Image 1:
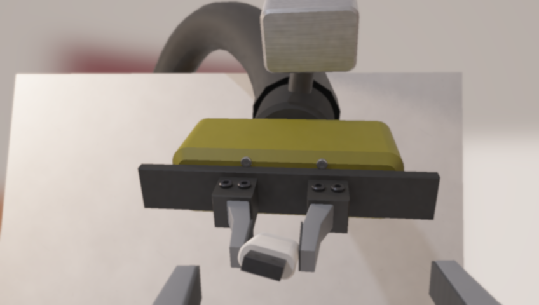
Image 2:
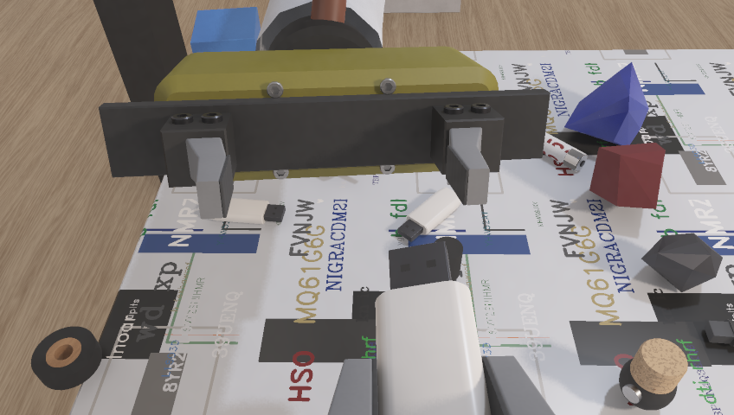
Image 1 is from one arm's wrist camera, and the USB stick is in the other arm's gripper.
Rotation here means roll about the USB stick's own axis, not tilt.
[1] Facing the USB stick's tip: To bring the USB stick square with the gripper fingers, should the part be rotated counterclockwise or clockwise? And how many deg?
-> counterclockwise, 12 deg
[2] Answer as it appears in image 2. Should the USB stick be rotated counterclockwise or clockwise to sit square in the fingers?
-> clockwise
